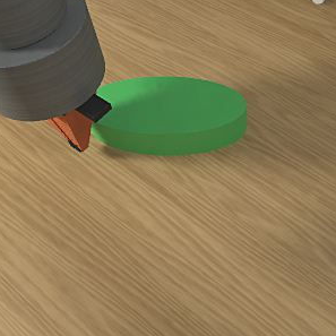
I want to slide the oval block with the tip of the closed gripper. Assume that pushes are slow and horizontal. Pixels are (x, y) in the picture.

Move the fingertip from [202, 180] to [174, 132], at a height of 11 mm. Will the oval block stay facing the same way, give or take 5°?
Yes
